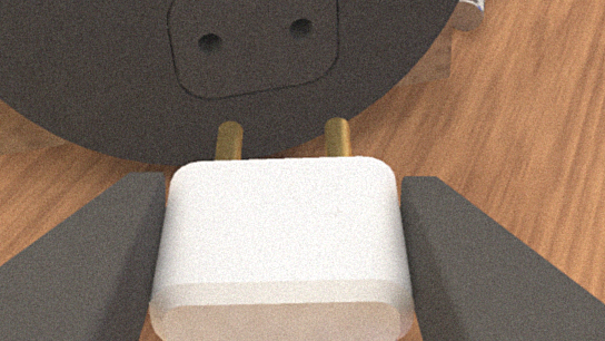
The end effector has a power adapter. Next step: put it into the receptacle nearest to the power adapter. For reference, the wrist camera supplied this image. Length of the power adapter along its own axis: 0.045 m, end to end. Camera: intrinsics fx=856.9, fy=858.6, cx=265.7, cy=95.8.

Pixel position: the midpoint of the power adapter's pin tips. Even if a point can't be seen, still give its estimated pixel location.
[283, 127]
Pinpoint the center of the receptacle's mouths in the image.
[255, 37]
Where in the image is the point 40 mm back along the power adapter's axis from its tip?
[281, 299]
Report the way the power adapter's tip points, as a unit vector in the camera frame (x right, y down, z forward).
[0.02, -0.58, 0.82]
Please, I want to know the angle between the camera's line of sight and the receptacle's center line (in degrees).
32°
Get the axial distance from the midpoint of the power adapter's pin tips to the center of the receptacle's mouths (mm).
28.3 mm
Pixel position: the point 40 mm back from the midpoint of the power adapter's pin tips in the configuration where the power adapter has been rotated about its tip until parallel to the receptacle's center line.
[337, 295]
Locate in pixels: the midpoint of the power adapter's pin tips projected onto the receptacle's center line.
[282, 118]
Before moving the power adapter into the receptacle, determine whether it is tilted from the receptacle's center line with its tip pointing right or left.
Right
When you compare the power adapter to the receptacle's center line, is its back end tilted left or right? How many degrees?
Left, 11°
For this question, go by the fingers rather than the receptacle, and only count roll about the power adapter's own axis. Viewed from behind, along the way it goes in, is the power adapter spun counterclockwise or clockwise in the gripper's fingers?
counterclockwise
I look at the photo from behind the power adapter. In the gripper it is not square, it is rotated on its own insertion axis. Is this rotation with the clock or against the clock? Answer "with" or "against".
against
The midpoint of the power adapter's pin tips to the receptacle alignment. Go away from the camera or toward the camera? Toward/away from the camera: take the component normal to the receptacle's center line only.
Toward
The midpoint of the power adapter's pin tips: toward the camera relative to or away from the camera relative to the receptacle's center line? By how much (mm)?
Away, 2.0 mm
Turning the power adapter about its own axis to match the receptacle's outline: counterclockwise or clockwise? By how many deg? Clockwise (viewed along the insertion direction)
Counterclockwise, 1°
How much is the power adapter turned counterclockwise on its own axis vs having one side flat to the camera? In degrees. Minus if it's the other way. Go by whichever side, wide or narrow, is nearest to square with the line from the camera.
+3
